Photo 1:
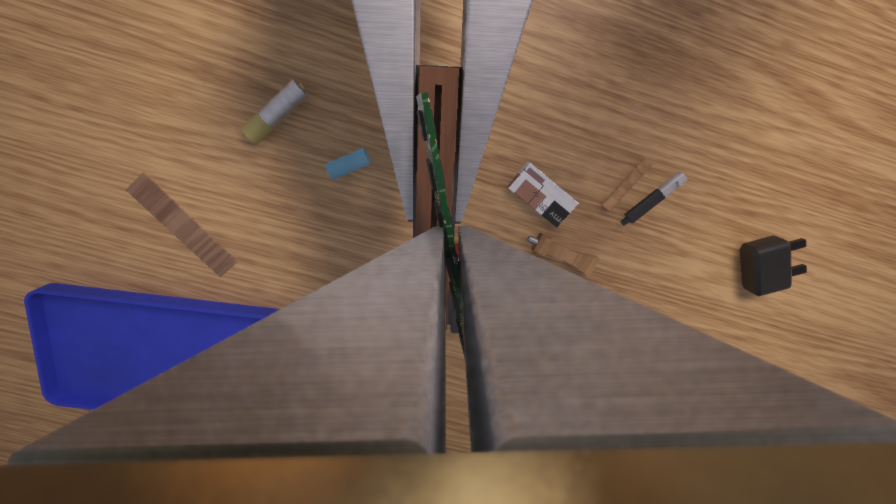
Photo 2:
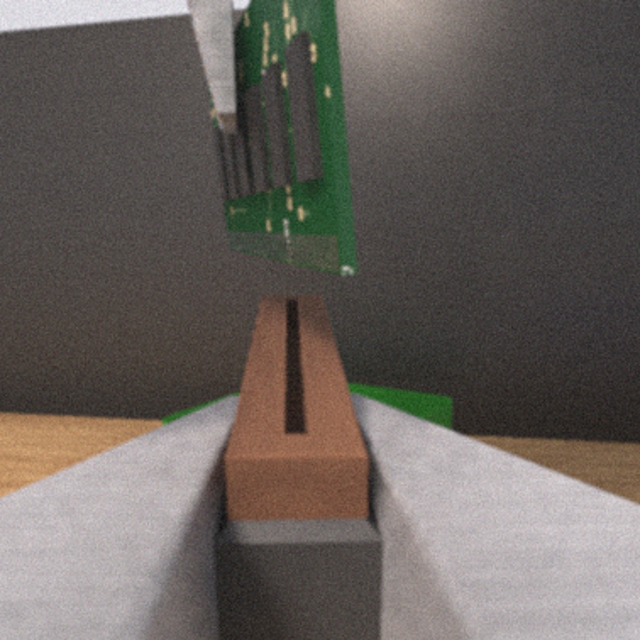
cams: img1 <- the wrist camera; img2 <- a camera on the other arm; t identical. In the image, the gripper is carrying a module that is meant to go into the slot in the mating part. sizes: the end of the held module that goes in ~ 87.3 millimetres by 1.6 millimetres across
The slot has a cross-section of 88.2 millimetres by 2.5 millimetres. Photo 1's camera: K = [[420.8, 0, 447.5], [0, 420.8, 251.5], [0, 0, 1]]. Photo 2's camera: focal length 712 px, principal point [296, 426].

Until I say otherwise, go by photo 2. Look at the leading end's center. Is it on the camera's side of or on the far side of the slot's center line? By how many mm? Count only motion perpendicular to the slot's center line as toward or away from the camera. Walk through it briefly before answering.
Leading end at [270, 257], slot at [293, 342]
Gap along the axis ≈ 13.1 mm
Pushed straight in, it lands at [272, 338]
Its miss has a component of 4.5 px away from the camera
Scale that way ≈ 1.3 px/mm
Offset = 4.5 / 1.3 = 3.5 mm
So: 3.5 mm to the far side
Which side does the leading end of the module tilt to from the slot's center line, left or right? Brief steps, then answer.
Leading end at [270, 257]
30 mm back along its center line: [246, 51]
If it were straight, that would be at [265, 49]
The difference has a component of 18.8 px left
At about 6.77 px/mm, that's 18.8 / 6.77 = 2.8 mm
Its rear end leans asin(2.8 / 30) = 5° that way, so its leading end points right
So: Right
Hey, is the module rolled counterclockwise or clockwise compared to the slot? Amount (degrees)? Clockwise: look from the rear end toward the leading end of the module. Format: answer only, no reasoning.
12° counterclockwise
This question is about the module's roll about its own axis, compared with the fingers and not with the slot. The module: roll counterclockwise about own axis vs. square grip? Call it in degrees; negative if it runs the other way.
+8
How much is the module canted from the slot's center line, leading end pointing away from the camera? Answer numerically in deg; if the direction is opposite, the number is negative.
-2
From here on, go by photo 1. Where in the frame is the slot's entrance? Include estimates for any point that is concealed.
[434, 210]
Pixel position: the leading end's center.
[442, 227]
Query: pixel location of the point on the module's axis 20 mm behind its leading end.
[449, 245]
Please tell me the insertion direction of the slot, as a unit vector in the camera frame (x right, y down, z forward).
[-0.01, -0.29, 0.96]
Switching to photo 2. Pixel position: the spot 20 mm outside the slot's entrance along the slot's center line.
[291, 213]
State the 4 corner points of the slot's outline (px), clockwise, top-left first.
[286, 299], [297, 299], [307, 429], [284, 430]
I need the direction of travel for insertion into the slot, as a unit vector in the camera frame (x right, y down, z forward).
[0.01, 0.94, 0.33]
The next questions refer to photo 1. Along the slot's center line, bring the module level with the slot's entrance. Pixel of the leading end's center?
[442, 219]
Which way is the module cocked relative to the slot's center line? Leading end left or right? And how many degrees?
5° left
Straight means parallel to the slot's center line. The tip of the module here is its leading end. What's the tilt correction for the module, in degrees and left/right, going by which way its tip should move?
5° right
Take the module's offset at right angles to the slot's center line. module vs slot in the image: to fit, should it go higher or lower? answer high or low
high
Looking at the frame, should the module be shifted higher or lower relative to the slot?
Higher
